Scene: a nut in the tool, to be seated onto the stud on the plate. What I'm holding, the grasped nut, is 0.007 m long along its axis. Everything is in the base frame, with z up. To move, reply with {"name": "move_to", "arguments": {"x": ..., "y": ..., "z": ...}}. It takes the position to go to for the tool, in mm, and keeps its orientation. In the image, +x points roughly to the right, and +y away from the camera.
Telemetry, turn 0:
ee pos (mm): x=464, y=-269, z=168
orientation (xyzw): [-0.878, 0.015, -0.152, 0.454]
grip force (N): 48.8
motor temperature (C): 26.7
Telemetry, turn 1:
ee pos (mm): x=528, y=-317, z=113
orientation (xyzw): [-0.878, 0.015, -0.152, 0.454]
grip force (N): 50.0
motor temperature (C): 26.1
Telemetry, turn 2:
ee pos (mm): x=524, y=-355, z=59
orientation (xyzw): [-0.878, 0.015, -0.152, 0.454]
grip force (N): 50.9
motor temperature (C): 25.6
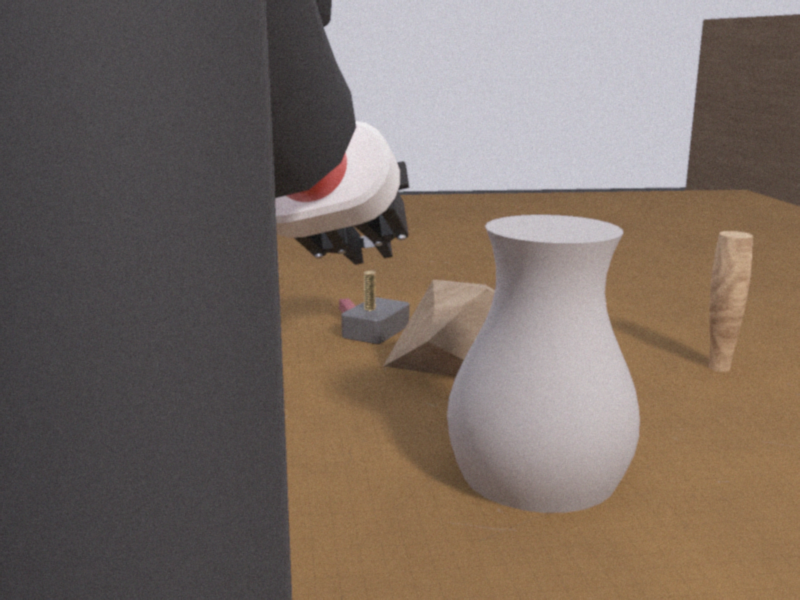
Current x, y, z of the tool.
x=524, y=-355, z=59
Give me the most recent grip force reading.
50.9 N
